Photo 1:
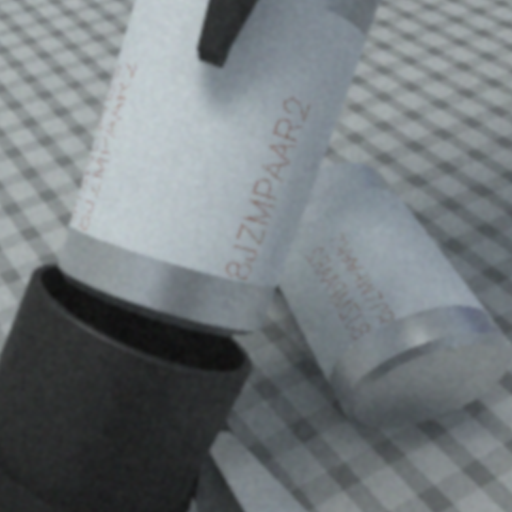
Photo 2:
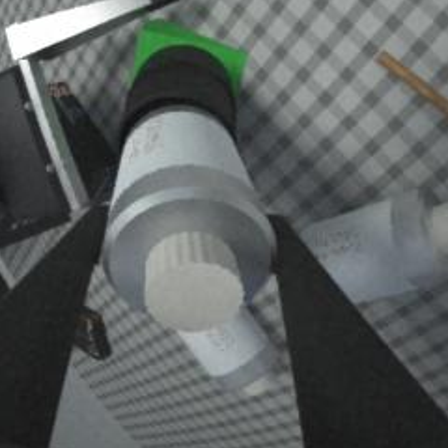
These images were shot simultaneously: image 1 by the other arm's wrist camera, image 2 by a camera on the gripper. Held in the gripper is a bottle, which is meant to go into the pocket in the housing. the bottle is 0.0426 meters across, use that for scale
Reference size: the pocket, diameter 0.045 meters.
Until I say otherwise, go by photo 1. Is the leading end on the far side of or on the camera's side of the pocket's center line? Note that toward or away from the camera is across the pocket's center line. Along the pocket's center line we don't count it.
Far side
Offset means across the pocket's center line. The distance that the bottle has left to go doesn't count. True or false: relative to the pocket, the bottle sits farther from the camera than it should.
True
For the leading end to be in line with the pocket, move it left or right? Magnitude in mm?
Left, 1.4 mm
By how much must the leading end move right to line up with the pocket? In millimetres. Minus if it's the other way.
-1.4
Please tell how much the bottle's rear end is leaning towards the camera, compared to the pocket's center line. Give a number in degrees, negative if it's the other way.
-6
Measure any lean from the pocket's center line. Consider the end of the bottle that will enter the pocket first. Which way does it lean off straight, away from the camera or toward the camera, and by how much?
Toward the camera, 6°
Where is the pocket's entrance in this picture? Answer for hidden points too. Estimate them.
[141, 313]
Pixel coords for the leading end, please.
[154, 301]
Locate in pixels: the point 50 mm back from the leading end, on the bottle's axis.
[234, 56]
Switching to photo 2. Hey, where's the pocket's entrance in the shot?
[175, 149]
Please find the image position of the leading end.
[179, 156]
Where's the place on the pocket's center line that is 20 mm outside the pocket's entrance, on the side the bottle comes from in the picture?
[172, 176]
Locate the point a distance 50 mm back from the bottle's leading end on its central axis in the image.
[186, 223]
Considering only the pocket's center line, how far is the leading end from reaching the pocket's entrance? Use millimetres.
3.0 mm
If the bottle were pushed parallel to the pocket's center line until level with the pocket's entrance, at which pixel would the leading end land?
[179, 152]
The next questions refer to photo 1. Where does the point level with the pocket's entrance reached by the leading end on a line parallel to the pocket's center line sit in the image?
[148, 314]
